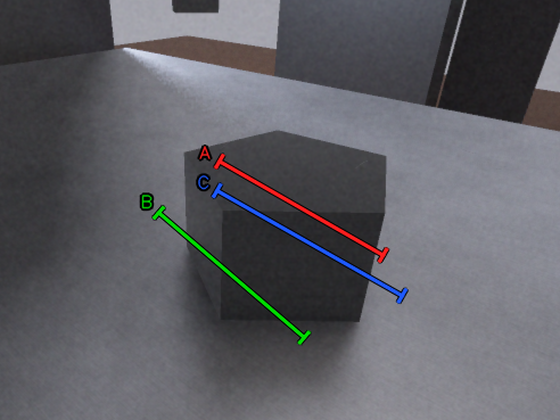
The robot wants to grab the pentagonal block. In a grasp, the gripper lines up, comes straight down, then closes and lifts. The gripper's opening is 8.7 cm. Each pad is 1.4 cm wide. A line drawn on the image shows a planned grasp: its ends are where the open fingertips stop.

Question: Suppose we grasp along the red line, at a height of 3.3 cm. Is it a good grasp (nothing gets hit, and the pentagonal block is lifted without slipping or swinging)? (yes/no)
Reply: yes
